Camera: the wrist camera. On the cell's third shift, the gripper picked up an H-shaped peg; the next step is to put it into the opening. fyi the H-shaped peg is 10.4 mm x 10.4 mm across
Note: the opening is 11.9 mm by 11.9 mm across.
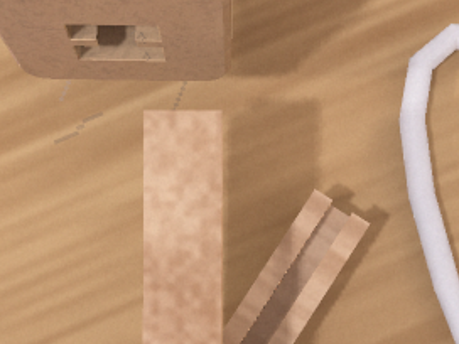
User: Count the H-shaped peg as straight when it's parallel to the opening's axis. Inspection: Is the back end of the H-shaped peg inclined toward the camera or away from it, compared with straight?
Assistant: The back end is inclined 3° away from the camera.
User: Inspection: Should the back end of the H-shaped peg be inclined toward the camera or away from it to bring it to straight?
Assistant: The back end should be inclined 3° toward the camera.
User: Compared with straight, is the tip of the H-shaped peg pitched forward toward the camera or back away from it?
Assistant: The tip is pitched forward toward the camera.
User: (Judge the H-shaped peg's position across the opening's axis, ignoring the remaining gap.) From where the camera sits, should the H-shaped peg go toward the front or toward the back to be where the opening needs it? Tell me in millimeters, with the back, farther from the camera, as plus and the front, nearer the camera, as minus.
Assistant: -4.8 mm
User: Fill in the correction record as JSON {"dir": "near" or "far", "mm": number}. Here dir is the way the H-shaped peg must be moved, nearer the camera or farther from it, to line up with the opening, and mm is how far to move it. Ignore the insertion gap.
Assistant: {"dir": "near", "mm": 4.8}
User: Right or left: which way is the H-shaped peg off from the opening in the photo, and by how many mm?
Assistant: Right, 9.5 mm
